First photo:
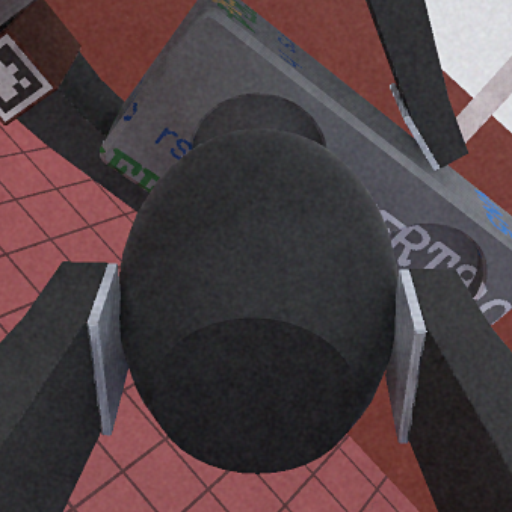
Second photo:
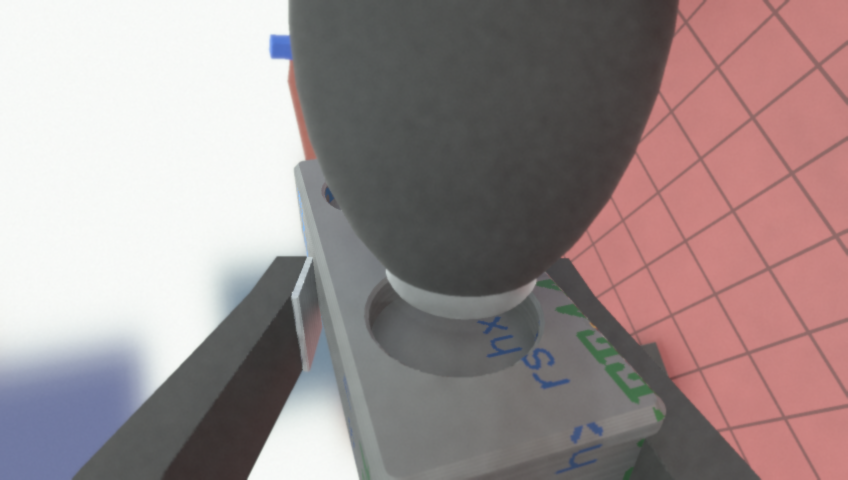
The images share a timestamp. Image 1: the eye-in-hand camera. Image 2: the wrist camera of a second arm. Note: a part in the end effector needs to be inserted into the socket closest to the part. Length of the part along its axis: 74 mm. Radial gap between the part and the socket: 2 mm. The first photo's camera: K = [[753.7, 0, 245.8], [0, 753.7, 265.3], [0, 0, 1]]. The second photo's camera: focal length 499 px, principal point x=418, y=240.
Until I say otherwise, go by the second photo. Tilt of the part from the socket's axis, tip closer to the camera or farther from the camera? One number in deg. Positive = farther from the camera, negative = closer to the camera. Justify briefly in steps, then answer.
If it were straight, the part would be seen about 54° from end-on
It's seen about 54° from end-on
Its back end leans 54 - 54 = 0°
Answer: 0
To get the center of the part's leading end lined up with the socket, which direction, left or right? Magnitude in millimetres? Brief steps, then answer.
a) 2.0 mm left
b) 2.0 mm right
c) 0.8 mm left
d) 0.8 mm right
Tip at x=460, y=271, socket at x=453, y=309
Gap along the axis ≈ 6.1 mm
Pushed straight in, it lands at x=458, y=297
Its miss has a component of 4.2 px right
Scale that way ≈ 5.26 px/mm
Offset = 4.2 / 5.26 = 0.8 mm
Answer: c
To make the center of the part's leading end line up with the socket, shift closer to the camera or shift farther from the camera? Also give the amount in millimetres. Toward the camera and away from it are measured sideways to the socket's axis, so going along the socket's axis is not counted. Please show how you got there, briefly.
The second photo: tip at x=460, y=271, socket at x=453, y=309
The first photo: tip at x=261, y=186, socket at x=257, y=160
Let g be the gap along the axis, d the offset away from the second photo's camera, and s the offset to the right in the second photo
s ≈ 0.8 mm
In the second photo it looks 7.1 mm out along the axis: 0.77 g + 0.64 d = 7.1
In the first photo it looks 1.3 mm across the axis (right is positive): 0.51 d - 0.86 s = 1.3
Solving: g = 6.0 mm, d = 3.9 mm
Answer: closer, 3.9 mm
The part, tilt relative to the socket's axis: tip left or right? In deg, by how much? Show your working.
Tip at x=460, y=271
30 mm back along its center line: x=469, y=115
If it were straight, that would be at x=470, y=114
The difference has a component of 1.2 px left
At about 6.47 px/mm, that's 1.2 / 6.47 = 0.2 mm
Its back end leans asin(0.2 / 30) = 0° that way
Answer: 0 degrees
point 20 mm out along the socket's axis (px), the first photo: x=255, y=200
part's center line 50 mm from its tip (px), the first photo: x=257, y=310
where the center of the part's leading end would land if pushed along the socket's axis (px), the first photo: x=262, y=175
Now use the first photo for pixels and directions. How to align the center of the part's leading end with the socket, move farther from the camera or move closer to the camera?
closer
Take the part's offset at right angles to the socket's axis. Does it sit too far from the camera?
Yes.
